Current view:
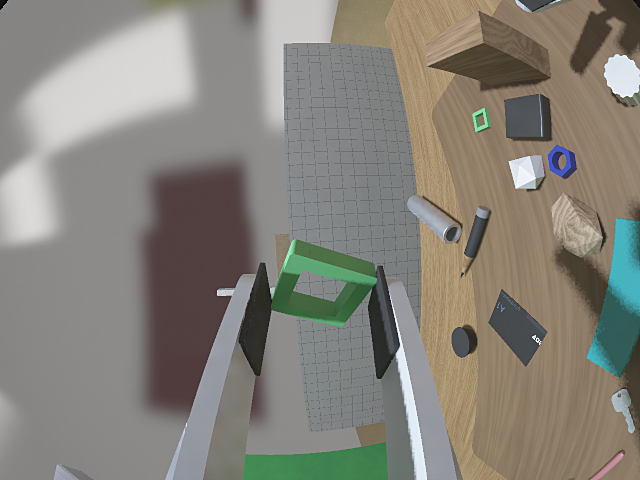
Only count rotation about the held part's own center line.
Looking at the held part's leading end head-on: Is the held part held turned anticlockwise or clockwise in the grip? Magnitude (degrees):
Anticlockwise, 20 degrees
